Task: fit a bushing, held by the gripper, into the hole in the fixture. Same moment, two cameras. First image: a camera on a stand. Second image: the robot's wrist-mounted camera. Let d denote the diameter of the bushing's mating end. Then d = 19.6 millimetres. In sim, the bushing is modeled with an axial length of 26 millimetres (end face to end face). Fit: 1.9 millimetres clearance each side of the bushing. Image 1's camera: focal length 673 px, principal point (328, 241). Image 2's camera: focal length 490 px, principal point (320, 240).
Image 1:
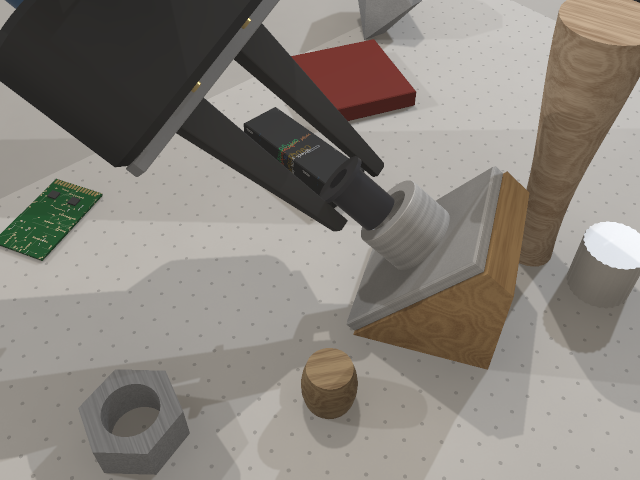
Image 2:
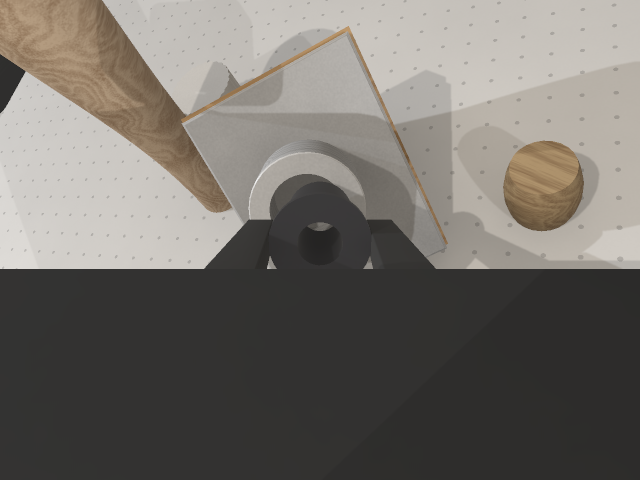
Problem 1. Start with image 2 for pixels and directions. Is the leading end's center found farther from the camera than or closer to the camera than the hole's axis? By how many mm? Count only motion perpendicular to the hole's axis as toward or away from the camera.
closer, 0.2 mm

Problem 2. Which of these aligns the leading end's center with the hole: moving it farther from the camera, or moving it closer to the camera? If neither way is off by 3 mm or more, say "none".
none

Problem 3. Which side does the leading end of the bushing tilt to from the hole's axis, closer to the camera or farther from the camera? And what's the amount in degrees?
0.0°

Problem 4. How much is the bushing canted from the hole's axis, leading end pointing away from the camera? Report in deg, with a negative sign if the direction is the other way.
0.0

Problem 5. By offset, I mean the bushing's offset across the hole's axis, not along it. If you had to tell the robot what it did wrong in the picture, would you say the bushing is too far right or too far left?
I'd say it's too far right.

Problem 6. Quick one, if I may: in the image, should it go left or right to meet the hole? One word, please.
left
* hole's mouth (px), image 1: (386, 210)
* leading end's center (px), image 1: (379, 213)
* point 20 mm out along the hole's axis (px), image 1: (356, 183)
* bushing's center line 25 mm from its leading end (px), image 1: (340, 180)
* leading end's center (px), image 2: (320, 212)
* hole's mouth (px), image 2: (307, 211)
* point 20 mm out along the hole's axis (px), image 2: (305, 233)
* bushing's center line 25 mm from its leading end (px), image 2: (320, 242)
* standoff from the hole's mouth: 2.1 mm
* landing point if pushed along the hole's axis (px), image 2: (320, 210)
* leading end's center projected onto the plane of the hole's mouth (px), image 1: (382, 216)

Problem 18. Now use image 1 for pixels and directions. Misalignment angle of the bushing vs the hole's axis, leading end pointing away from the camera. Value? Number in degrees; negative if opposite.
0.0
